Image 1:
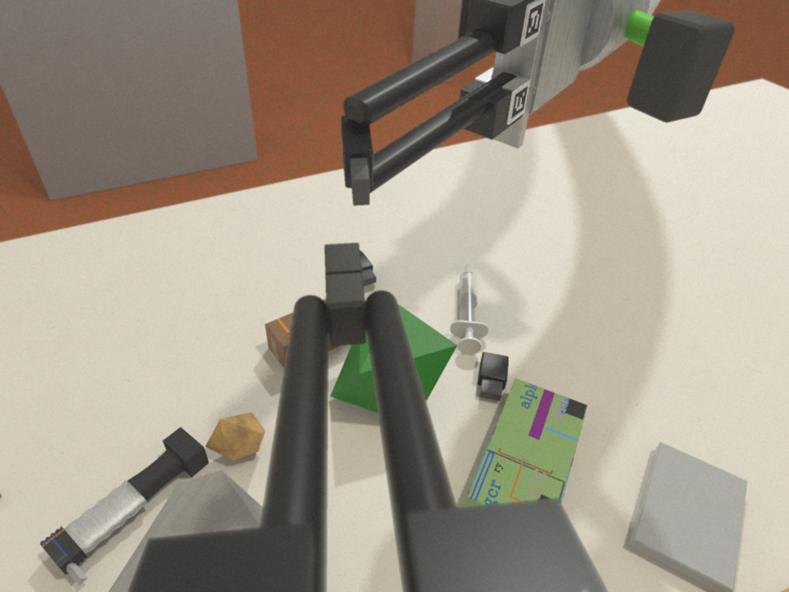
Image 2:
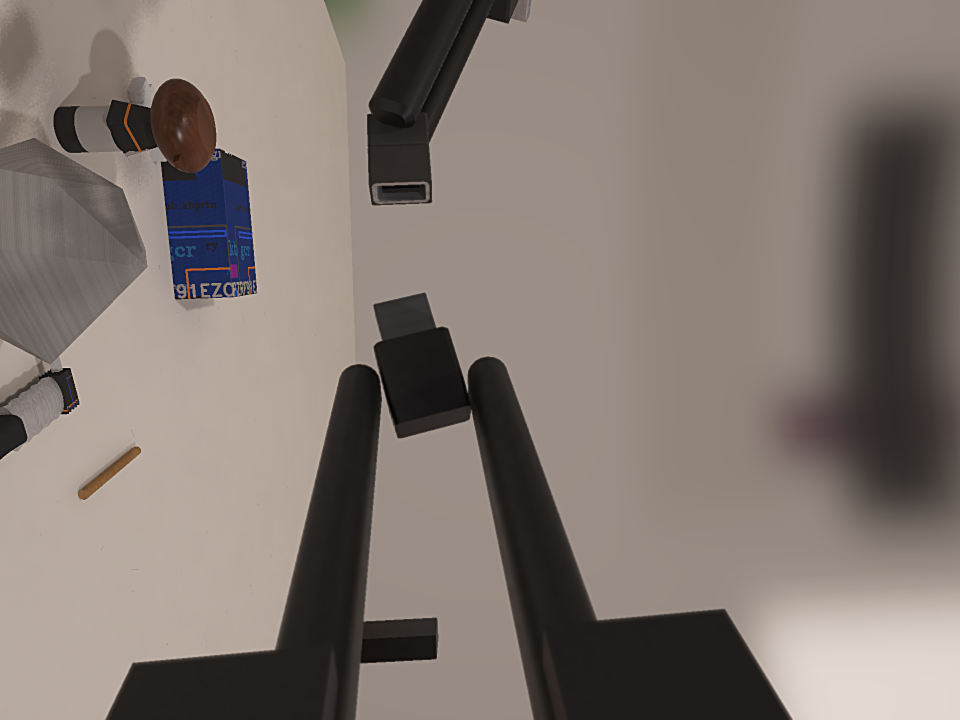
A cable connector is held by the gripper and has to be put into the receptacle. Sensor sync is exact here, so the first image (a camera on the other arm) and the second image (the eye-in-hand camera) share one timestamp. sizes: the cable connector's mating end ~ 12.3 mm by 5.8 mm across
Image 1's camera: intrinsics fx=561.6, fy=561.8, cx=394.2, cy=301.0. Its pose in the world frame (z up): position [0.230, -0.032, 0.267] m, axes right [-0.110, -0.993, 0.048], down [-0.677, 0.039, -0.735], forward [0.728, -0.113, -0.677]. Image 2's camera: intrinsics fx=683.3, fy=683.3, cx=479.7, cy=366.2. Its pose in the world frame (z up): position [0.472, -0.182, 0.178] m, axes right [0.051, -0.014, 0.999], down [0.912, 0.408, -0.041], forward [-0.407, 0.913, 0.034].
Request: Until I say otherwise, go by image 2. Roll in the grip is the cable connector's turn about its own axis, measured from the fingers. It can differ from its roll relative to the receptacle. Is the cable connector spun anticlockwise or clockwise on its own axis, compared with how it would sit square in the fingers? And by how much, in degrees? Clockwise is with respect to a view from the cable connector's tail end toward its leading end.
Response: 0°

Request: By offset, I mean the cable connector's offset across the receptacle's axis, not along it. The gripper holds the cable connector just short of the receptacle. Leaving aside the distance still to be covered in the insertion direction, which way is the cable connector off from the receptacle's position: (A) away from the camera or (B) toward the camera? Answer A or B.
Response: B

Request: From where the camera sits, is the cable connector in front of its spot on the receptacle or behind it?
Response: in front

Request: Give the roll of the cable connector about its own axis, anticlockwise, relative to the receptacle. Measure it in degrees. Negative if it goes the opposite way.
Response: 0

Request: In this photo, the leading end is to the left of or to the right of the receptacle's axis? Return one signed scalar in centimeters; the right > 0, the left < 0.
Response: -0.2

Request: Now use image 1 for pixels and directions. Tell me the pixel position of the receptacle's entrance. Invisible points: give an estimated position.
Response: (343, 265)

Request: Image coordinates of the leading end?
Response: (361, 193)

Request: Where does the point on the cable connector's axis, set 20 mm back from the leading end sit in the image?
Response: (356, 152)

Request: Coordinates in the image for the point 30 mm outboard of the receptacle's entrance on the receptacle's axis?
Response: (339, 204)

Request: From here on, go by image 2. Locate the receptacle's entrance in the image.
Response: (401, 192)

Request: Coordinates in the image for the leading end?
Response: (400, 303)

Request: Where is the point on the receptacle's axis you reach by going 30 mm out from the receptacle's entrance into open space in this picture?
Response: (406, 291)

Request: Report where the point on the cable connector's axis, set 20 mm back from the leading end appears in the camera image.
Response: (421, 380)

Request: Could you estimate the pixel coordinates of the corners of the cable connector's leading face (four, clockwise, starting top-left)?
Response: (372, 303), (425, 291), (426, 303), (374, 315)

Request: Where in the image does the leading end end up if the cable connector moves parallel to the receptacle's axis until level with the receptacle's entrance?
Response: (394, 173)

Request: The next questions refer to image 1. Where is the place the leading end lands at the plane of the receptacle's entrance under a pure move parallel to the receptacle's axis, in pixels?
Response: (369, 267)

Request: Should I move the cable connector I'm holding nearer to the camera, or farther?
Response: I should move it nearer.
